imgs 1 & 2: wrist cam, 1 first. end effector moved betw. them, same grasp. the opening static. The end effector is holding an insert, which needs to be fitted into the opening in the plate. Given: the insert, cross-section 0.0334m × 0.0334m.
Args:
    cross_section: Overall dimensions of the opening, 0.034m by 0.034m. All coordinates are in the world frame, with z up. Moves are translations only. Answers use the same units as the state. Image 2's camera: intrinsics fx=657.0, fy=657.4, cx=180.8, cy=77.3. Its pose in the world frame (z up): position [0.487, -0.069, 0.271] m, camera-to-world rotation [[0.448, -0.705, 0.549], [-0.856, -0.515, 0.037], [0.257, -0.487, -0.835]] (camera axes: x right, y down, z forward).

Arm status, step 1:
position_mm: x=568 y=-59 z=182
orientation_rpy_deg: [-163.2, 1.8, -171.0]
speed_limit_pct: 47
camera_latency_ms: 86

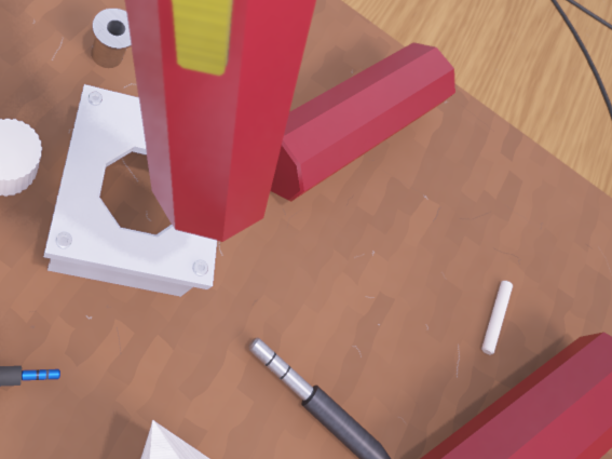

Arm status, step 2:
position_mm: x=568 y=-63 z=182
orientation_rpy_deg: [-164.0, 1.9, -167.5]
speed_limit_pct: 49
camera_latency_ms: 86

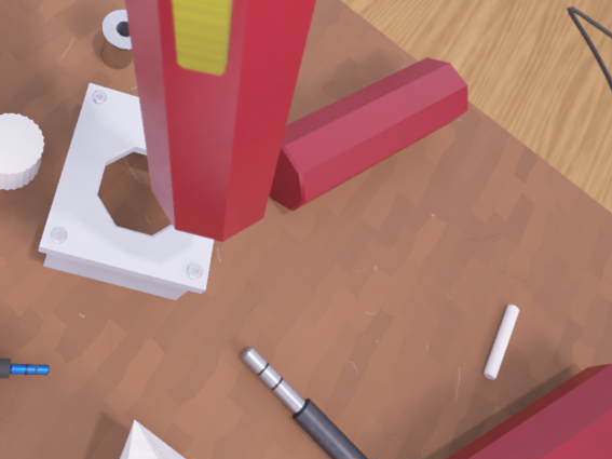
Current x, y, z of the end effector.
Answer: x=568 y=-63 z=182
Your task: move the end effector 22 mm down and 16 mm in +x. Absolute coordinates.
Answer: x=584 y=-63 z=160
